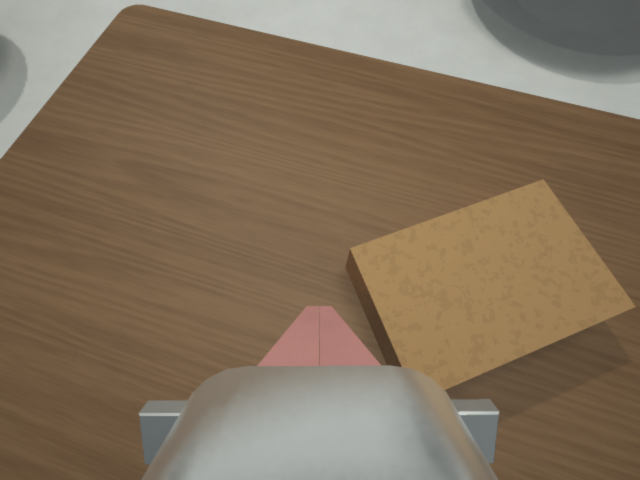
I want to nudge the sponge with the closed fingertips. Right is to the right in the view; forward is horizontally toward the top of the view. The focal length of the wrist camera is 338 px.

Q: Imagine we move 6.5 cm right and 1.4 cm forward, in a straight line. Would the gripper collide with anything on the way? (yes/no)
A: yes

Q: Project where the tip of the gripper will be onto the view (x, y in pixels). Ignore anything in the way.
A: [445, 288]
